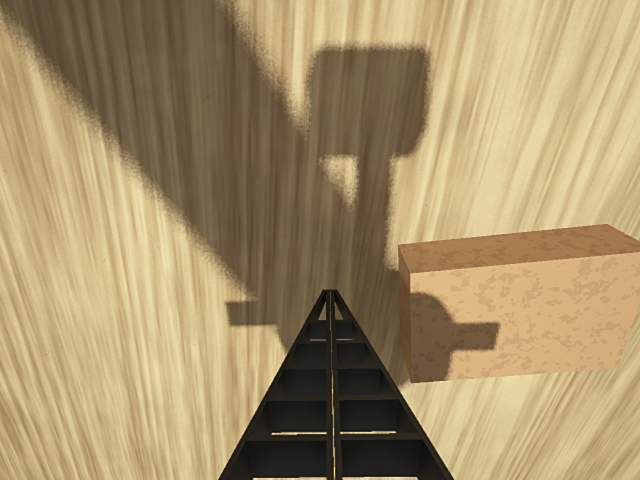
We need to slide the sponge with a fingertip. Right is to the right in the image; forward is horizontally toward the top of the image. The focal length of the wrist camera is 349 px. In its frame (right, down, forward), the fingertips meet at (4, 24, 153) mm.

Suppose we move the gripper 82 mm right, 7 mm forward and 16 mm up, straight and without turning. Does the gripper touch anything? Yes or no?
Yes

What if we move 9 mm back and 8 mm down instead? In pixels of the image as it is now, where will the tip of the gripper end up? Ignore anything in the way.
(328, 300)

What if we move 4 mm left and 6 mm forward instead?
(320, 282)
